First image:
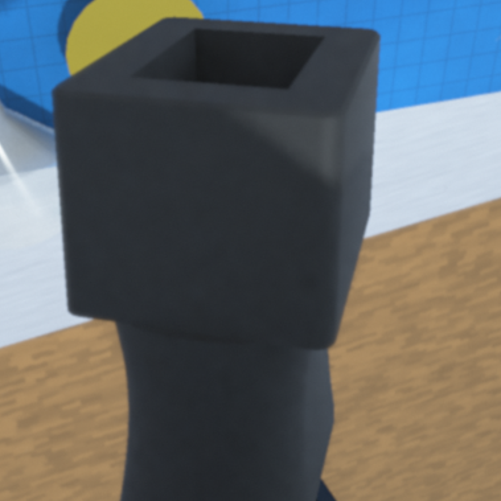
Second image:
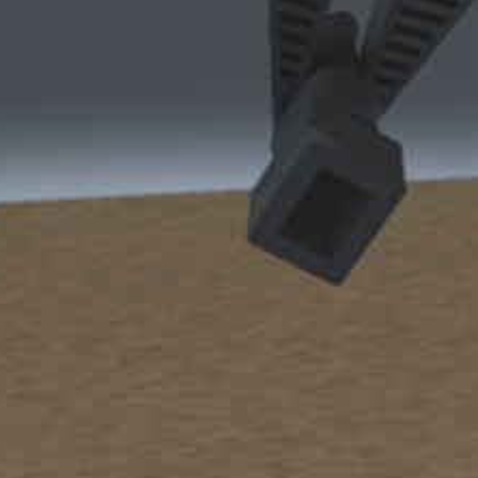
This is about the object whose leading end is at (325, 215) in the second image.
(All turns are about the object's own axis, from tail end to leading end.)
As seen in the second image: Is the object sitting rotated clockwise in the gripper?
Yes
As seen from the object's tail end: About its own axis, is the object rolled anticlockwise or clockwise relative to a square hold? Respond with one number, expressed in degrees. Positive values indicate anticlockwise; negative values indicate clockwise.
14.7
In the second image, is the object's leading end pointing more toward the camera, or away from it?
Toward
